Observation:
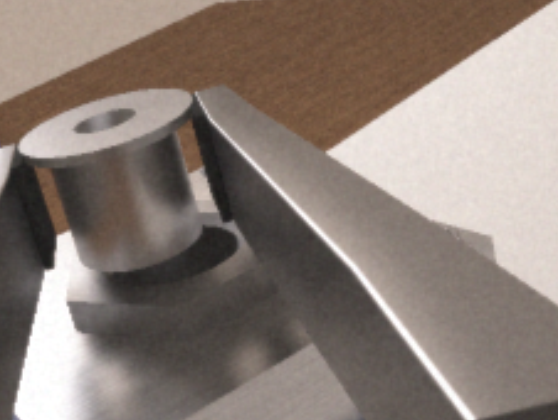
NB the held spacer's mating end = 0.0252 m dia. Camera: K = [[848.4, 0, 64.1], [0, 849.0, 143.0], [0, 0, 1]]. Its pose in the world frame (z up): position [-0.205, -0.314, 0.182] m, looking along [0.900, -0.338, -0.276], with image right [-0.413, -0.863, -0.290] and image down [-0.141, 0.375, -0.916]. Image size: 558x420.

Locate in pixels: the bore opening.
(171, 246)

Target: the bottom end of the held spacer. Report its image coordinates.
(140, 239)

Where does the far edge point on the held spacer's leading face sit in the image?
(134, 216)

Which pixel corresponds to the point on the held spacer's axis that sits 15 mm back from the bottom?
(119, 170)

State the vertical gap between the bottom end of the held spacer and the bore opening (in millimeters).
3

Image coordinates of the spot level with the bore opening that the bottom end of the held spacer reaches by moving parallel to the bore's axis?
(144, 253)

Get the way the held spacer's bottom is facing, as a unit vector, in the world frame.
[0.00, 0.00, -1.00]

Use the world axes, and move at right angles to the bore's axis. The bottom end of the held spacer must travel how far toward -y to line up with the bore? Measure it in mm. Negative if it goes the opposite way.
5

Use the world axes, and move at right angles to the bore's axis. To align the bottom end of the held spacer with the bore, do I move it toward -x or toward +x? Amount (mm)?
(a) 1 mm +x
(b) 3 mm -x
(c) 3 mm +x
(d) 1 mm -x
b

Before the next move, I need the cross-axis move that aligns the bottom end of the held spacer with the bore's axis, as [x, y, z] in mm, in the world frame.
[-2.8, -4.9, 0.0]

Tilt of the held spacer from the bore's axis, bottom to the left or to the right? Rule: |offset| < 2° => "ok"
ok

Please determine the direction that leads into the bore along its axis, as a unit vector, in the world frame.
[0.00, 0.00, -1.00]
